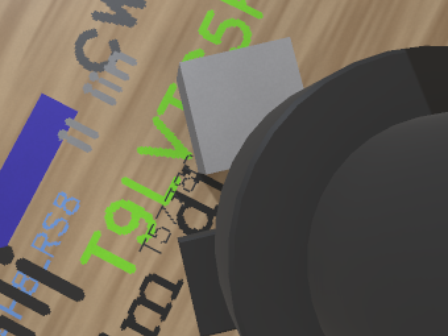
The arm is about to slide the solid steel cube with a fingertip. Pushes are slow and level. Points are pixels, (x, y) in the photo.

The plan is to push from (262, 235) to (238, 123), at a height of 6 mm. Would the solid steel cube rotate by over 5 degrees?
No

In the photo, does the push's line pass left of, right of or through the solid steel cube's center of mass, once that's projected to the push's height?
Through it

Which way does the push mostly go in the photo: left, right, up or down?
up
